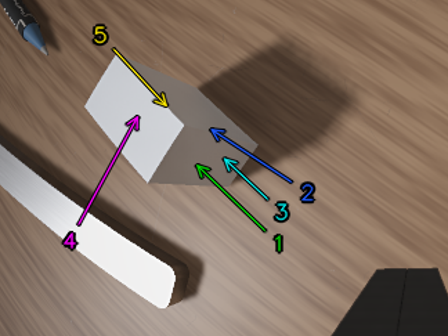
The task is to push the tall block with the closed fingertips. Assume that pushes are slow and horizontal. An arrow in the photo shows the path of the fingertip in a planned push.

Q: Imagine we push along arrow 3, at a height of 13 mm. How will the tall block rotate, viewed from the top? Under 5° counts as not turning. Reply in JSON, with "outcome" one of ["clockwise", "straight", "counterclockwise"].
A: {"outcome": "straight"}
